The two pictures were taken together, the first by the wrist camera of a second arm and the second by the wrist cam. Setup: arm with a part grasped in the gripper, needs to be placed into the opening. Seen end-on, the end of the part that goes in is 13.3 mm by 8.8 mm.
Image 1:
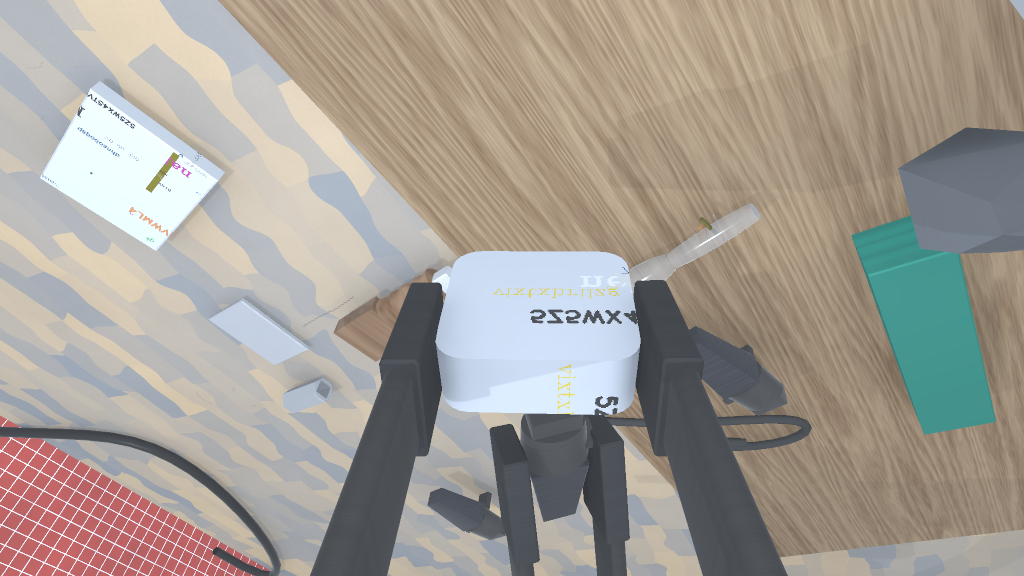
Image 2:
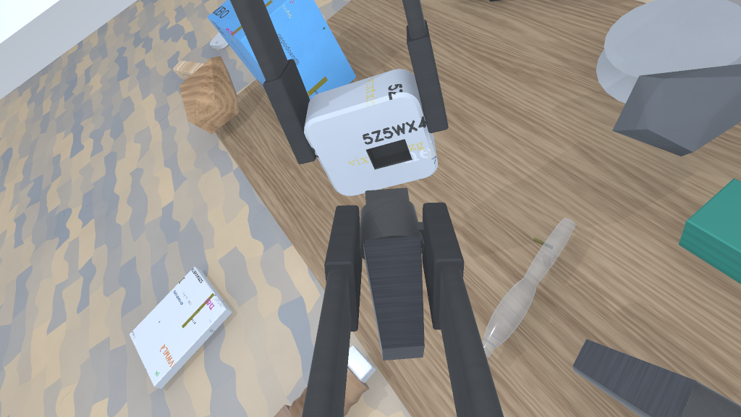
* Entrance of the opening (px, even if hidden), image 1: [560, 345]
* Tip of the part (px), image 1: [552, 407]
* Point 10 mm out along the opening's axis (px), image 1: [559, 376]
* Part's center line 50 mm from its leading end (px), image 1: [555, 504]
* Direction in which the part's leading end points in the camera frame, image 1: [-0.07, -0.74, -0.67]
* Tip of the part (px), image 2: [386, 197]
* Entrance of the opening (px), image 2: [389, 154]
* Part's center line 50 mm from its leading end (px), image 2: [402, 350]
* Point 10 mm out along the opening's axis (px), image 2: [390, 173]
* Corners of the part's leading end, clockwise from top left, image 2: [366, 190], [406, 187], [405, 204], [367, 207]
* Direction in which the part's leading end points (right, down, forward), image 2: [-0.06, -0.78, 0.62]
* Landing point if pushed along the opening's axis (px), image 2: [385, 156]
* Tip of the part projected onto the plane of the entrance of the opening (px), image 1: [553, 345]
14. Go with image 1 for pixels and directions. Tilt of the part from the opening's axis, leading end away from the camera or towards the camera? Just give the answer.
Towards
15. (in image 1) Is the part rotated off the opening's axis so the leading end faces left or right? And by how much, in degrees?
Left, 1 degree
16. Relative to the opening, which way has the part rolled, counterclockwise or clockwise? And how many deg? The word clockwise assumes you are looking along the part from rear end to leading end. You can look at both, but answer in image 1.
Clockwise, 17 degrees
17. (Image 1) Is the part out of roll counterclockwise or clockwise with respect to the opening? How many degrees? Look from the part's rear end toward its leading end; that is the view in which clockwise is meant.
Clockwise, 17 degrees
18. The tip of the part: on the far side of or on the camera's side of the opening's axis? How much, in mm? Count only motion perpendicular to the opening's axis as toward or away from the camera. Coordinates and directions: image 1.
0.0 mm
